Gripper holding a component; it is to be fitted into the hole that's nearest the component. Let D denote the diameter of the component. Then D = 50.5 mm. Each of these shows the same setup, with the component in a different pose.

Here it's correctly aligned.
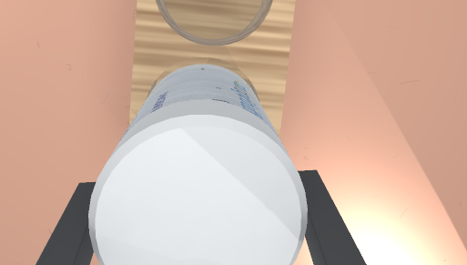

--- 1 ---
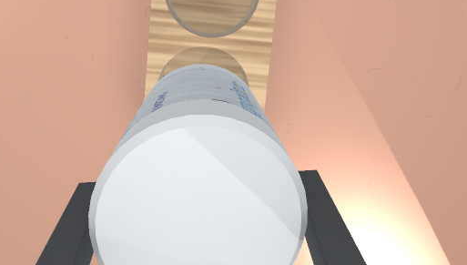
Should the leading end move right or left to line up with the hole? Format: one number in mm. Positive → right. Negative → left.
1
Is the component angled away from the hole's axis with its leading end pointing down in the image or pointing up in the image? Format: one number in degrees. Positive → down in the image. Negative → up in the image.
0
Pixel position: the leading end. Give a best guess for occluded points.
[201, 121]

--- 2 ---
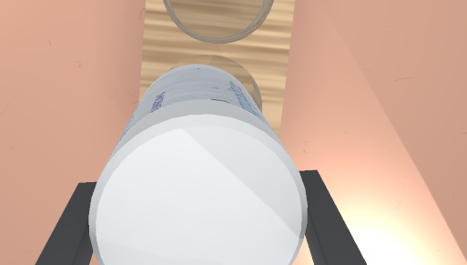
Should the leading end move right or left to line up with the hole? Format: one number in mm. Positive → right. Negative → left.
5
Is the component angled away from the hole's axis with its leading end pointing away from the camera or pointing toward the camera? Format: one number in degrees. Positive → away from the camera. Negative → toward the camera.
0
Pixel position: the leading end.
[196, 121]

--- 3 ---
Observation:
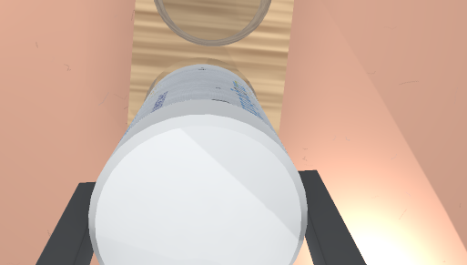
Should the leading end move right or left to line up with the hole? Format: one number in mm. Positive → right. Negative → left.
0
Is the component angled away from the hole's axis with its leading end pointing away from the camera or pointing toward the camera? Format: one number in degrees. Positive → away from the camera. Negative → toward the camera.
0
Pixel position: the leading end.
[202, 121]

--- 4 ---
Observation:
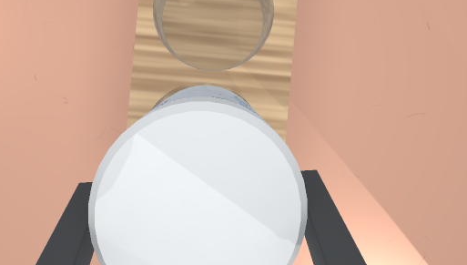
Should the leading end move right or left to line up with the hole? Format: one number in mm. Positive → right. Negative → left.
-1
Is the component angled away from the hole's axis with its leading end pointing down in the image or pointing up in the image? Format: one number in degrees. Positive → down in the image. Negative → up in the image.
0
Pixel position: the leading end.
[204, 143]

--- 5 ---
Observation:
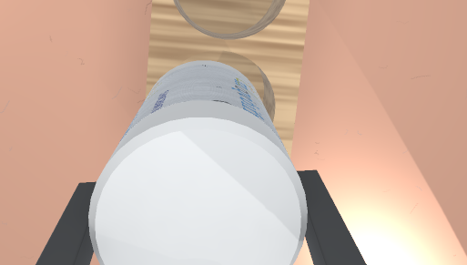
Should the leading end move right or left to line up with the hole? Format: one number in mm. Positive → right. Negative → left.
6
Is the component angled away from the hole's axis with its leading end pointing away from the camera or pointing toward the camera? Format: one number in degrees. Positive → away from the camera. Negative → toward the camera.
-2
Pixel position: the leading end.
[204, 117]

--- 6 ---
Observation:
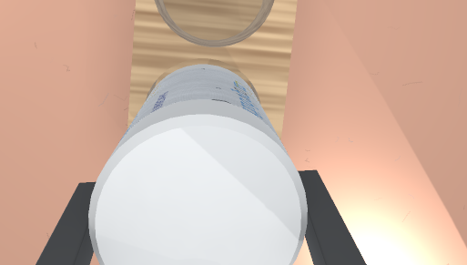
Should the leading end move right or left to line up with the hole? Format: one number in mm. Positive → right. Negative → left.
0
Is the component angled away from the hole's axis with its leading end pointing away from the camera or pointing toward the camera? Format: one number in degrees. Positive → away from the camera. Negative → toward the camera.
0
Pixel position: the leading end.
[202, 121]

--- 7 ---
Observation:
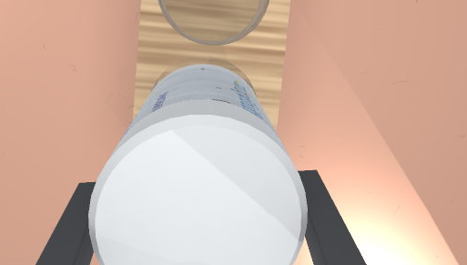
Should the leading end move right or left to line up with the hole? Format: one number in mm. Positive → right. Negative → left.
0
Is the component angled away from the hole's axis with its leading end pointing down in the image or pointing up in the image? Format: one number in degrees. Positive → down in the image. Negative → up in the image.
-2
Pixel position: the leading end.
[202, 121]
